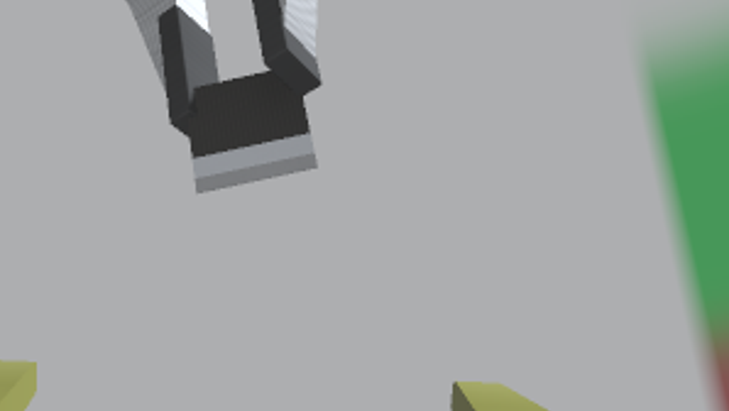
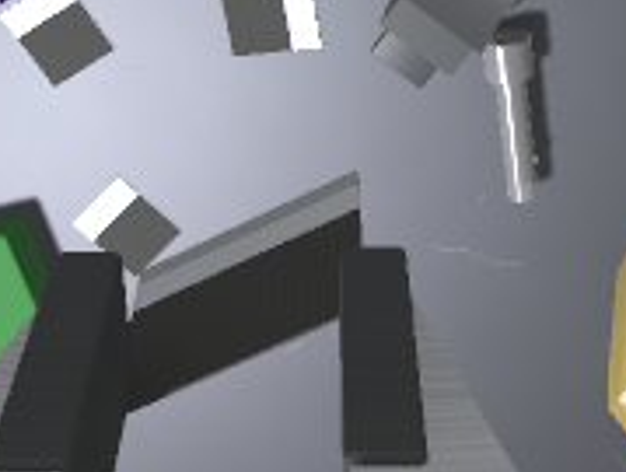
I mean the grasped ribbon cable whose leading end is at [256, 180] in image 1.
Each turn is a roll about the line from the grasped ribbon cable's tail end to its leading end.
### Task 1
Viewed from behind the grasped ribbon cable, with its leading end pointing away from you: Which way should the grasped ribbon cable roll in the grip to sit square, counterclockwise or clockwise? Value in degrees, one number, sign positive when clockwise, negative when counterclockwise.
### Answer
26
